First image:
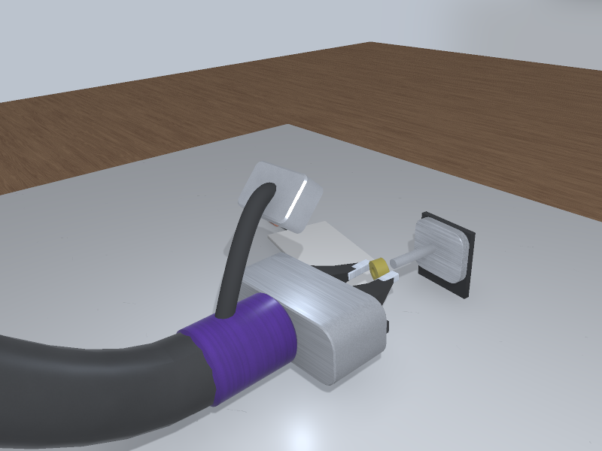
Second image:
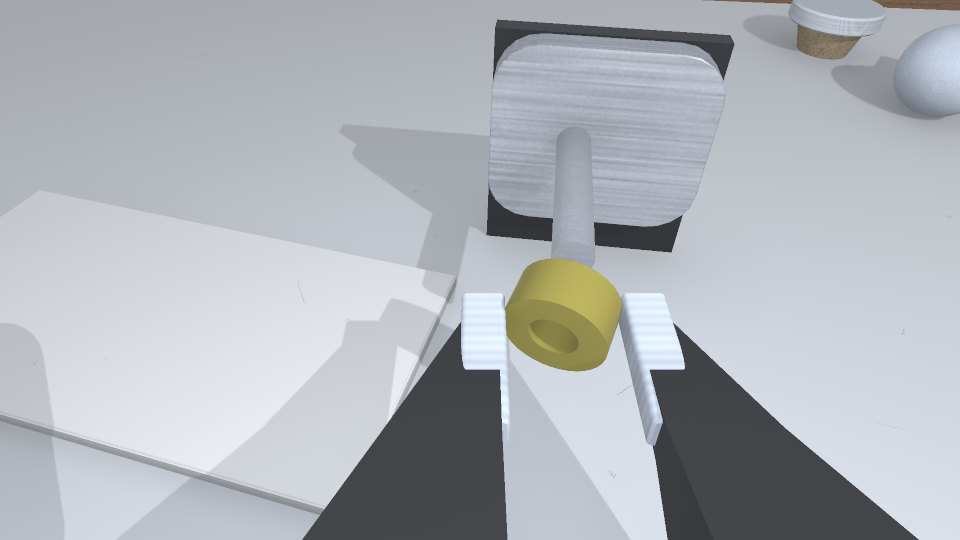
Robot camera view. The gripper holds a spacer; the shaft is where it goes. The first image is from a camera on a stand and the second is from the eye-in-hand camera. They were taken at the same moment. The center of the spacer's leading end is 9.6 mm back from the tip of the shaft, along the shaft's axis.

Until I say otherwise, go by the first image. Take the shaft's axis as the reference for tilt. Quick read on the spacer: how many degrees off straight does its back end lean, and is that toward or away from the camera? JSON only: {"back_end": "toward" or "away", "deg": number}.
{"back_end": "away", "deg": 18}

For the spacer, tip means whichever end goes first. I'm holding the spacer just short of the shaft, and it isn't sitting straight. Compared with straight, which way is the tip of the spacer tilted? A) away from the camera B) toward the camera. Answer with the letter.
B

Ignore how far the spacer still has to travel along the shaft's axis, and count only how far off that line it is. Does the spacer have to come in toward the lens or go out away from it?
in

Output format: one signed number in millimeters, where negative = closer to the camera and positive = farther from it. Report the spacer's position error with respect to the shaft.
1.2
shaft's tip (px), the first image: (393, 264)
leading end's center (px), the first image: (384, 268)
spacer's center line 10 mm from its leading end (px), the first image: (374, 272)
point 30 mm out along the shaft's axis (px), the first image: (368, 274)
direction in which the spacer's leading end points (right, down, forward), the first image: [0.93, -0.30, 0.20]
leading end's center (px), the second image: (570, 295)
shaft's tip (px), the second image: (573, 259)
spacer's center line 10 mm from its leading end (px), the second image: (554, 333)
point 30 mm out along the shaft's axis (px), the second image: (572, 368)
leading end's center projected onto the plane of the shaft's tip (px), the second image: (570, 264)
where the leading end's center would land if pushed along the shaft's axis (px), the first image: (392, 265)

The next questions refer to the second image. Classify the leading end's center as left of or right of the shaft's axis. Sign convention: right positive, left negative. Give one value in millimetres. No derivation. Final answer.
-0.5
